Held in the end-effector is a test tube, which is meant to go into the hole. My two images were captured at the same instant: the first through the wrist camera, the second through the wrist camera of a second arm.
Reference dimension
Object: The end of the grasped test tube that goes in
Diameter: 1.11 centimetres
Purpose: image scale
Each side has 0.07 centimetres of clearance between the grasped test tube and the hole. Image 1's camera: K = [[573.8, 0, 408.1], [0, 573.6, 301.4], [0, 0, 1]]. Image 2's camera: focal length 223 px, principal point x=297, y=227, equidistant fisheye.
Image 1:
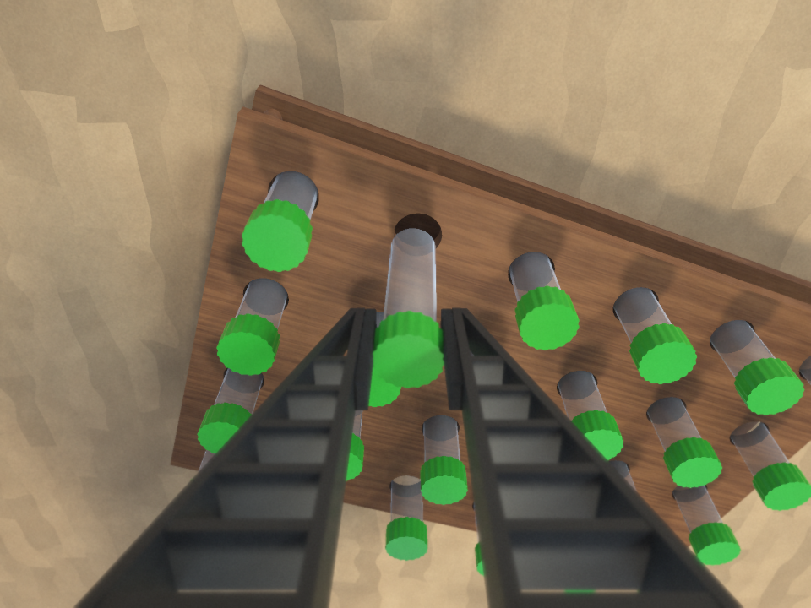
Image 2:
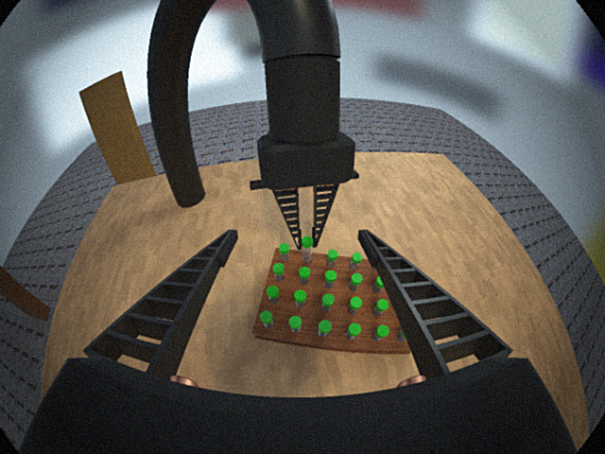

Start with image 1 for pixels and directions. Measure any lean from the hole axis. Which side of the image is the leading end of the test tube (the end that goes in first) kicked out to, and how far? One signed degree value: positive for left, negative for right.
-1.7°
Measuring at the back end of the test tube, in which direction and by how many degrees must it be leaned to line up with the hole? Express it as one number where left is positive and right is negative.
-1.7°
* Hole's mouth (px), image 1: x=417, y=235
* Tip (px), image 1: x=413, y=245
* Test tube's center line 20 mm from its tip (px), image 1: x=411, y=292
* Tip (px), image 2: x=307, y=259
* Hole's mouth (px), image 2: x=307, y=260
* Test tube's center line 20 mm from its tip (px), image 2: x=307, y=250
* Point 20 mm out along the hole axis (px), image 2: x=308, y=252
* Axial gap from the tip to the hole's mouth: 4.5 mm
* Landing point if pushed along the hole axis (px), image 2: x=306, y=261
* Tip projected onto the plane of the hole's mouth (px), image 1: x=413, y=237
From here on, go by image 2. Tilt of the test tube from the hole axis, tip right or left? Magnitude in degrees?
Right, 1.4 deg
